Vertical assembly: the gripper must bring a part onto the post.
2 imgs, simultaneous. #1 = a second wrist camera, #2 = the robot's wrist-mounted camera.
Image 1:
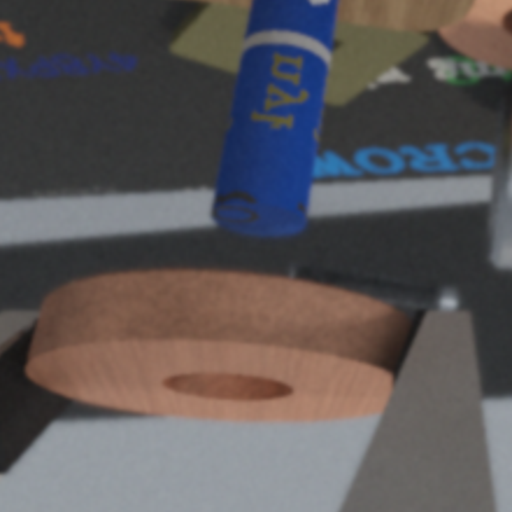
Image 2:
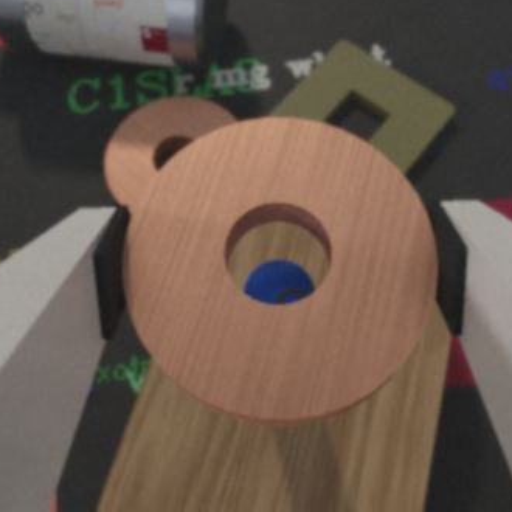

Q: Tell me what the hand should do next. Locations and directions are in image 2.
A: It's lined up and straight, so guide it straight on.

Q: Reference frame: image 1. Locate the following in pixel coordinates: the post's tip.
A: (258, 220)

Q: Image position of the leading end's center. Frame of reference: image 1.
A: (239, 325)

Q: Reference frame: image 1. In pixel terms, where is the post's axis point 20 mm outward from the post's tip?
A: (232, 372)

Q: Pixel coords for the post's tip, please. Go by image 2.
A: (279, 294)

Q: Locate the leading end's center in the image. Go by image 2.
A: (278, 268)

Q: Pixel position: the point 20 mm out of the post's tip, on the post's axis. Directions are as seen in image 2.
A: (277, 253)

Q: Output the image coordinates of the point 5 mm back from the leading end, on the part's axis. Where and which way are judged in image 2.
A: (278, 257)

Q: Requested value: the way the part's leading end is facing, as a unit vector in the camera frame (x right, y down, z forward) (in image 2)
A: [0.05, 0.49, 0.87]

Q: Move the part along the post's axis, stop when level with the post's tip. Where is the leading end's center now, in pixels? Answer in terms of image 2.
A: (279, 295)

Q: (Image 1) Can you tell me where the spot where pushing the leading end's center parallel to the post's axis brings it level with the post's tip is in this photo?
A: (257, 219)

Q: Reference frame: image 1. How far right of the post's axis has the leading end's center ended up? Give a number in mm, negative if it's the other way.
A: 0
